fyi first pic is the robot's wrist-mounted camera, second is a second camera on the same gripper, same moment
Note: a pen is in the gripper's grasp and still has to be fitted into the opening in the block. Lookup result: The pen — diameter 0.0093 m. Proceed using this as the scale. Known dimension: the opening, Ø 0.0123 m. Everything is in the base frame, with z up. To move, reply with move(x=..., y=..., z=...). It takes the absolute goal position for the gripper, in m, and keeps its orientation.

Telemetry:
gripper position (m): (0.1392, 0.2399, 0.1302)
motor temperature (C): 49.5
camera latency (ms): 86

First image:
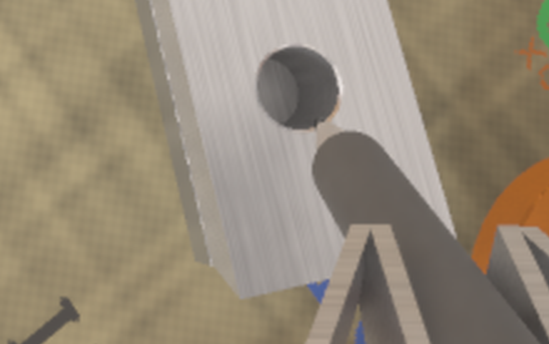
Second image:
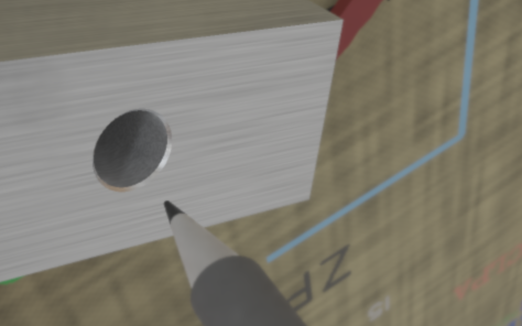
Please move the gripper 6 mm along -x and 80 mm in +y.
move(x=0.1332, y=0.3199, z=0.1302)
